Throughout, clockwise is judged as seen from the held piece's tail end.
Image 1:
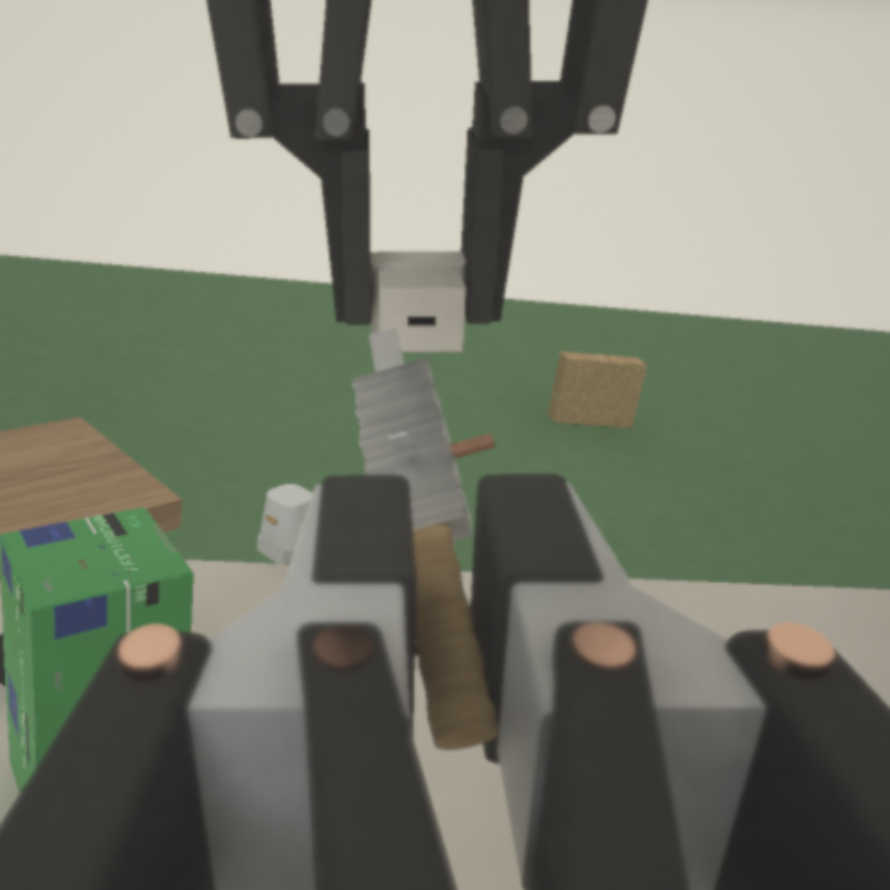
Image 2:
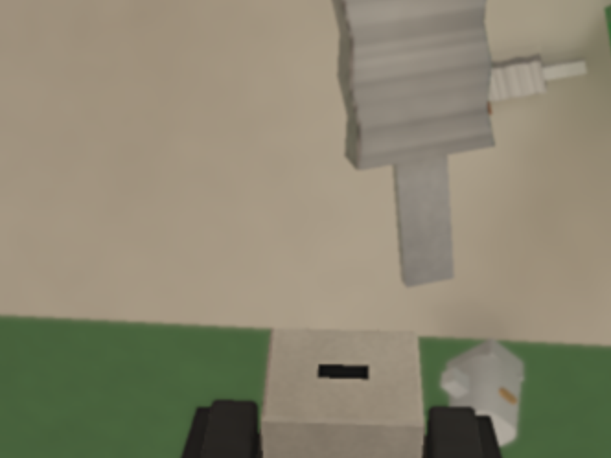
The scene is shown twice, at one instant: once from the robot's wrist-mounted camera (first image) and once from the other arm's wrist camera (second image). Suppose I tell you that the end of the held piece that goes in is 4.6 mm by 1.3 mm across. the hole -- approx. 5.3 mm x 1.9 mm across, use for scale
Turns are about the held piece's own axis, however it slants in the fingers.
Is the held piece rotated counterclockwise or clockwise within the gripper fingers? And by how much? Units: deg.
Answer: Counterclockwise, 16°
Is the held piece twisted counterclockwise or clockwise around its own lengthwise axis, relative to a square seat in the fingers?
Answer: Counterclockwise
